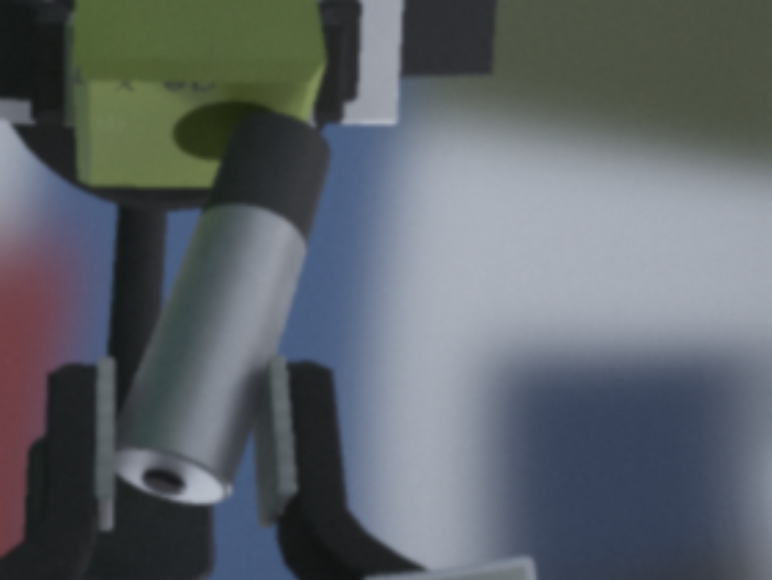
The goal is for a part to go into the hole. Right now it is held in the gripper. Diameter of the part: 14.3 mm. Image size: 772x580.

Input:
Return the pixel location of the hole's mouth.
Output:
[228, 132]
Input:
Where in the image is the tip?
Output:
[281, 146]
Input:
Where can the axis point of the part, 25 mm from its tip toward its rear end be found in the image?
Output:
[231, 295]
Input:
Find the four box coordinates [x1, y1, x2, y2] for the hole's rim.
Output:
[171, 101, 285, 161]
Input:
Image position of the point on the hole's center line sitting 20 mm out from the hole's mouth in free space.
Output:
[236, 260]
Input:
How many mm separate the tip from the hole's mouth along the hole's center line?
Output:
5 mm
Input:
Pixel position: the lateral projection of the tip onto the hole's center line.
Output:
[230, 160]
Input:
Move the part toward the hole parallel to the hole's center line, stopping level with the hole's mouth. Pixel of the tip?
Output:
[278, 118]
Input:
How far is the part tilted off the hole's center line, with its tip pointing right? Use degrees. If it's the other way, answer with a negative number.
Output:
18
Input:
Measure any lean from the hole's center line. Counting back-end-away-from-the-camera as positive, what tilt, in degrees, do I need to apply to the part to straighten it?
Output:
11 degrees
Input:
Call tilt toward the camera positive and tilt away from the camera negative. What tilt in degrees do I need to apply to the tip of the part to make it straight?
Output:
+11°
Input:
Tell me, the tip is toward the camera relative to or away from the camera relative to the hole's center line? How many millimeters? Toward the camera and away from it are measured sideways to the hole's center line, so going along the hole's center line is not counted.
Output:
2 mm toward
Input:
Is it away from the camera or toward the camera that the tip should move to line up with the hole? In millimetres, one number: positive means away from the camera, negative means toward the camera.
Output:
2
